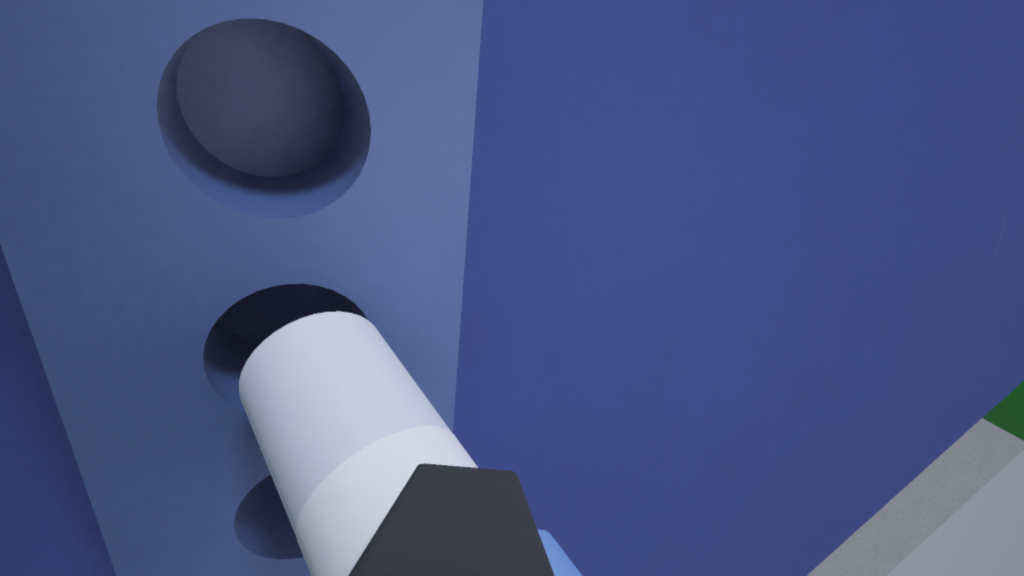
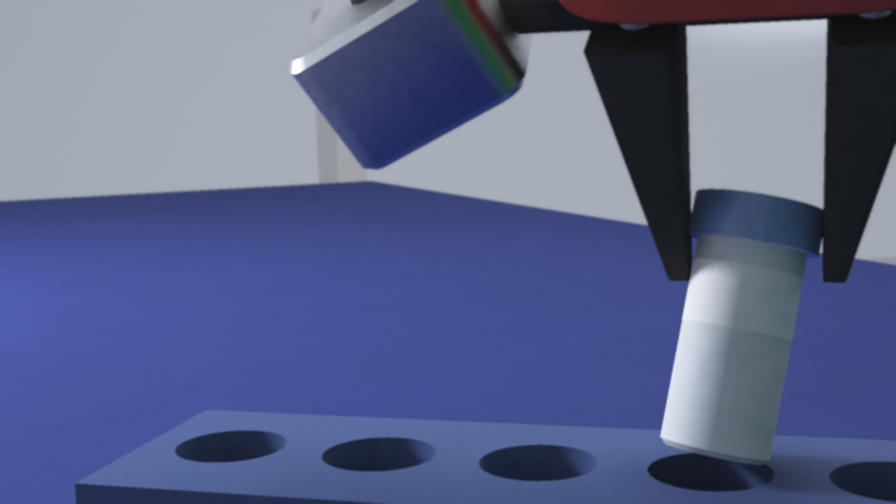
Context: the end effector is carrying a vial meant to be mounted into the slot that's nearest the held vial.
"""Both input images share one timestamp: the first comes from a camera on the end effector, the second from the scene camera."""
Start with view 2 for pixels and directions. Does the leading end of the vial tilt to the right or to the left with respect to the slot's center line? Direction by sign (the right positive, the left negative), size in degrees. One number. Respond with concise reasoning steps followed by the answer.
Leading end at (713, 453)
30 mm back along its center line: (744, 287)
If it were straight, that would be at (713, 286)
The difference has a component of 31.7 px to the right
At about 5.82 px/mm, that's 31.7 / 5.82 = 5.4 mm
Its tail end leans asin(5.4 / 30) = 10° that way, so its leading end points to the left
Answer: -10
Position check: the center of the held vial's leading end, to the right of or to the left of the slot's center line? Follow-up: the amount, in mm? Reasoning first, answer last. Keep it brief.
Leading end at (713, 453), slot at (710, 471)
Gap along the axis ≈ 2.6 mm
Pushed straight in, it lands at (713, 467)
Its miss has a component of 3.0 px to the right
Scale that way ≈ 5.79 px/mm
Offset = 3.0 / 5.79 = 0.5 mm
Answer: 0.5 mm right
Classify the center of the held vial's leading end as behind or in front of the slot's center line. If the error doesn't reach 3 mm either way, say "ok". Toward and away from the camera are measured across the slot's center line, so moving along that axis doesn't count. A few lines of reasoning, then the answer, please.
View 2: leading end at (713, 453), slot at (710, 471)
View 1: leading end at (313, 364), slot at (294, 354)
Let g be the gap along the axis, d the offset away from view 2's camera, and s the offset to the right in view 2
s ≈ 0.5 mm
In view 2 it looks 3.1 mm out along the axis: 0.95 g + 0.31 d = 3.1
In view 1 it looks 2.2 mm across the axis (right is positive): 1.0 d = 2.2
Solving: g = 2.5 mm, d = 2.2 mm
Answer: ok
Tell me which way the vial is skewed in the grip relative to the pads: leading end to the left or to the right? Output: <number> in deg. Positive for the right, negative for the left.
-10
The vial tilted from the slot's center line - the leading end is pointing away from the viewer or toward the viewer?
Toward
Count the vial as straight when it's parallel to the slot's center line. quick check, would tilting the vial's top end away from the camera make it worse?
yes
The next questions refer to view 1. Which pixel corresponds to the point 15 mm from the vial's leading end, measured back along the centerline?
(357, 443)
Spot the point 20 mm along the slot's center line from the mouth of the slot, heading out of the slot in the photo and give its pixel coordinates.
(309, 453)
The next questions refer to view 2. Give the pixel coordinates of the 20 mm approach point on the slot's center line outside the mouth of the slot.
(710, 360)
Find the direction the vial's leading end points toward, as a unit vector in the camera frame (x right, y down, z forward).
[-0.20, 0.98, -0.05]
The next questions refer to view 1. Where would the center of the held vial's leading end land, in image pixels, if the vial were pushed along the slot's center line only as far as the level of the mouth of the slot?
(311, 354)
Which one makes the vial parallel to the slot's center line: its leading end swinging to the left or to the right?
Right
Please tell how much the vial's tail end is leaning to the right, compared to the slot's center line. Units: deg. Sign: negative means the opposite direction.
12
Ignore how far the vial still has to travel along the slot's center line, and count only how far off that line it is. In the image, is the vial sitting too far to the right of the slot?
Yes
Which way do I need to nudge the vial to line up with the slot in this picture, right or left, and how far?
Left, 2.2 mm
